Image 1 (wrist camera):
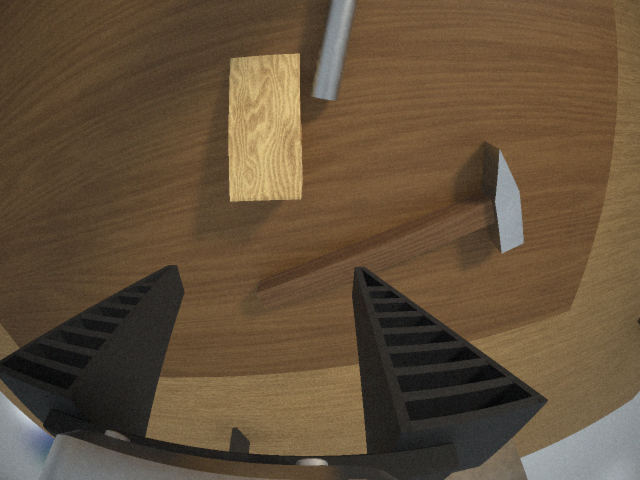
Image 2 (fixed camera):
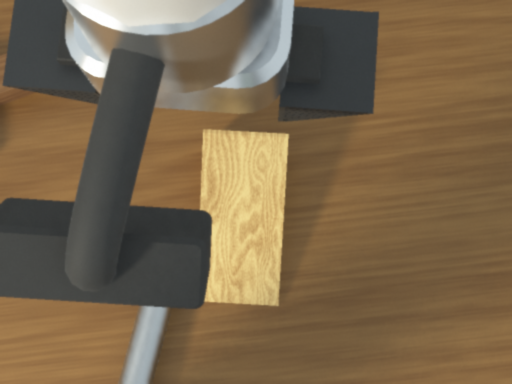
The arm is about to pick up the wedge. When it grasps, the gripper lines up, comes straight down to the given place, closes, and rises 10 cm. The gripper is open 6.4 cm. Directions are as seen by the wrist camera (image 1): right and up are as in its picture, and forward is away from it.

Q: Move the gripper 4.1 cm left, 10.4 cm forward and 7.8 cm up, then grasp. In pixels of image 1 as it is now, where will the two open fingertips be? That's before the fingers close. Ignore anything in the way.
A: (194, 153) and (279, 150)

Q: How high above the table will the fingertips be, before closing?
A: 1.3 cm

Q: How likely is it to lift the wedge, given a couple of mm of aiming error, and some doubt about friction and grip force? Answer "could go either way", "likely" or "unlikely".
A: unlikely

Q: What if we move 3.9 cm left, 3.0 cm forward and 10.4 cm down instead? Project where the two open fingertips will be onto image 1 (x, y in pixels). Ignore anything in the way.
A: (163, 443) and (270, 456)

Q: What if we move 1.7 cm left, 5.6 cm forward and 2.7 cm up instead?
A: (195, 218) and (309, 217)
